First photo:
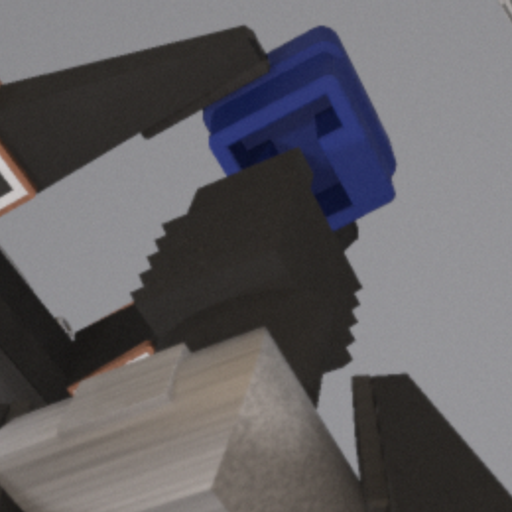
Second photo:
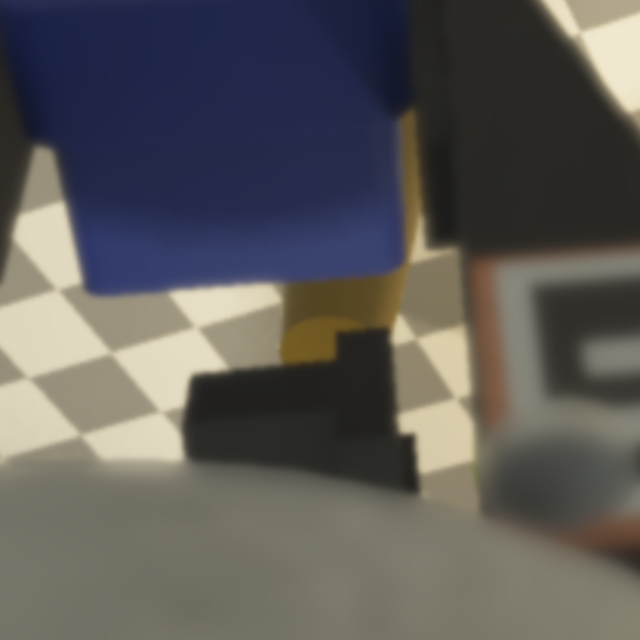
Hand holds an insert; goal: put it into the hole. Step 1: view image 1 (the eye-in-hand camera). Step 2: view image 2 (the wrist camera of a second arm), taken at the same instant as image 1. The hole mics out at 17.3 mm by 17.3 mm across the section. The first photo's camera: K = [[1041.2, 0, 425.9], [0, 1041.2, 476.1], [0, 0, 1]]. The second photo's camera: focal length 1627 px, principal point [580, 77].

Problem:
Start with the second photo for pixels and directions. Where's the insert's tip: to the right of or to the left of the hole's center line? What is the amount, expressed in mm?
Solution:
right, 0.7 mm
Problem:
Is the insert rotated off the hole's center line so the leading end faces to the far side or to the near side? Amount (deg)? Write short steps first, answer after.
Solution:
Leading end at [289, 387]
10 mm back along its center line: [301, 493]
If it were straight, that would be at [302, 479]
The difference has a component of 14.6 px to the near side
At about 8.99 px/mm, that's 14.6 / 8.99 = 1.6 mm
Its rear end leans asin(1.6 / 10) = 9° that way, so its leading end points to the far side
Answer: far side, 9°
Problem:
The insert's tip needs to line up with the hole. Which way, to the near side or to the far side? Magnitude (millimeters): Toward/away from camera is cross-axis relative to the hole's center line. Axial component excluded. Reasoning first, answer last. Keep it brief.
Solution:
The second photo: leading end at [289, 387], hole at [253, 194]
The first photo: leading end at [276, 214], hole at [304, 170]
Let g be the gap along the axis, d the offset away from the second photo's camera, and s the offset to the right in the second photo
s ≈ 0.7 mm
In the second photo it looks 15.2 mm out along the axis: 0.82 g - 0.57 d = 15.2
In the first photo it looks -4.7 mm across the axis (right is positive): 0.96 d - 0.29 s = -4.7
Solving: g = 15.3 mm, d = -4.7 mm
Answer: far side, 4.7 mm
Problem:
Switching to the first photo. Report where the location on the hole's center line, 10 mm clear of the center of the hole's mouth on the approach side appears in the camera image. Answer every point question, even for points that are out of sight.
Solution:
[306, 194]
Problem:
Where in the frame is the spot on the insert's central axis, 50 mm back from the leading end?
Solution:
[215, 426]
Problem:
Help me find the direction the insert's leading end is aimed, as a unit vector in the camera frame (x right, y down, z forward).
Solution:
[0.02, -0.65, 0.76]
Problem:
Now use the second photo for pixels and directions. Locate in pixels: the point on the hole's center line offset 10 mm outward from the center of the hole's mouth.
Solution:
[268, 298]
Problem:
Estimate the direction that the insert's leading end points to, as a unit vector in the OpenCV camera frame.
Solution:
[-0.02, -0.92, -0.38]
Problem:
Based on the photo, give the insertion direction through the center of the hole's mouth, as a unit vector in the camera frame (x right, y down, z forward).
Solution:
[-0.01, -0.85, -0.53]
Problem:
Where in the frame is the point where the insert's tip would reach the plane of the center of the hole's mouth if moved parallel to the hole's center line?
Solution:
[267, 229]
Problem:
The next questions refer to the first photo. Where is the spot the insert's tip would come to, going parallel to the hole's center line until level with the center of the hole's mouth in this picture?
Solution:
[275, 176]
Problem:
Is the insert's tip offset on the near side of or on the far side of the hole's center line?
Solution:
far side
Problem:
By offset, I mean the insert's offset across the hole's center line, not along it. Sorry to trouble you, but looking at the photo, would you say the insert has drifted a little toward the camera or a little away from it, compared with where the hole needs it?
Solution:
away
